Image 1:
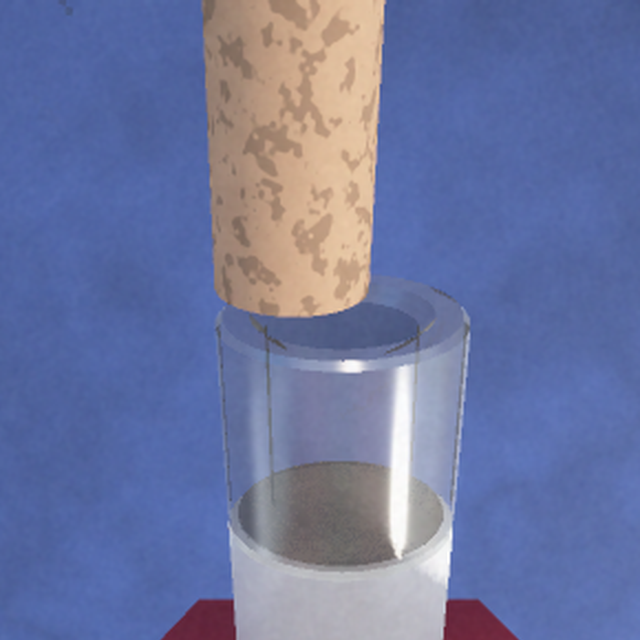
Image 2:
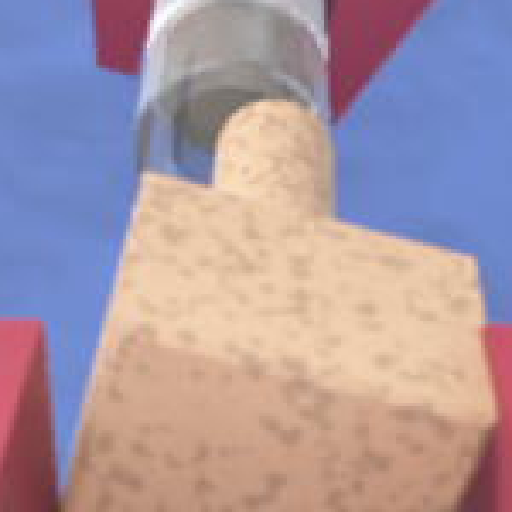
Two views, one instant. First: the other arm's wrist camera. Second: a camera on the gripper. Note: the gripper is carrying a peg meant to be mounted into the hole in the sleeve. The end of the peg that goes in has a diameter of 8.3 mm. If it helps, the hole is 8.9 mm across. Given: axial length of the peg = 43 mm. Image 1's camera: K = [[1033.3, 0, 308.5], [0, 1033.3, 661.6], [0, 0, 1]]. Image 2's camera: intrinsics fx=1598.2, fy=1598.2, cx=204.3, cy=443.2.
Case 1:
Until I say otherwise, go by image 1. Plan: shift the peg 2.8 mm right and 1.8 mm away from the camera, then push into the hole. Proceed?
No. Swing the peg's tail end 2° away from the camera, pivoting on its tip. Then make that move, and push it straight in.
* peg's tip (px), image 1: [291, 285]
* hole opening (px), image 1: [342, 313]
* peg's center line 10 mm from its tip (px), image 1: [292, 77]
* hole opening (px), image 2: [231, 153]
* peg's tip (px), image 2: [274, 154]
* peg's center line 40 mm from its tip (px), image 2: [257, 486]
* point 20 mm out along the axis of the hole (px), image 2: [222, 301]
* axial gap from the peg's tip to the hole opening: 2.2 mm
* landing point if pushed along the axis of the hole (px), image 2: [274, 140]
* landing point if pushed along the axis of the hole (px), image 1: [292, 325]

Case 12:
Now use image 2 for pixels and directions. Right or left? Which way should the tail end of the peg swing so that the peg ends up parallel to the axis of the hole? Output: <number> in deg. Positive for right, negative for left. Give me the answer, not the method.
1
